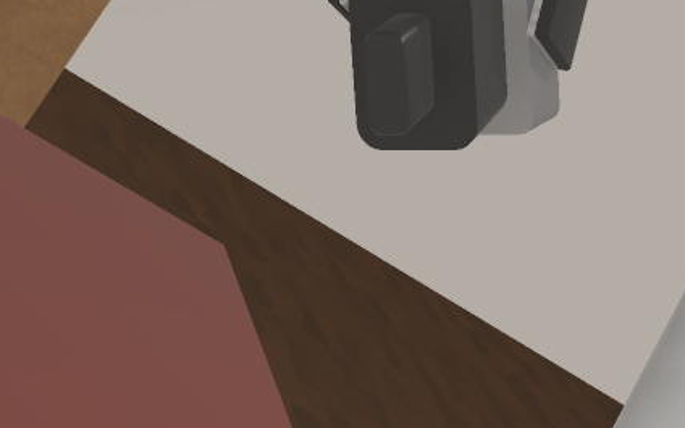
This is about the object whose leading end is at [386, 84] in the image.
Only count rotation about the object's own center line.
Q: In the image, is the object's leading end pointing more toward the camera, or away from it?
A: Toward
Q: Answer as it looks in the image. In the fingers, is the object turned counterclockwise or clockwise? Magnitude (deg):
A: 9 deg counterclockwise
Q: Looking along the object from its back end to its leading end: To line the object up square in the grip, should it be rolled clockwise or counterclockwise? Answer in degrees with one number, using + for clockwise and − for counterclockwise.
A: -9
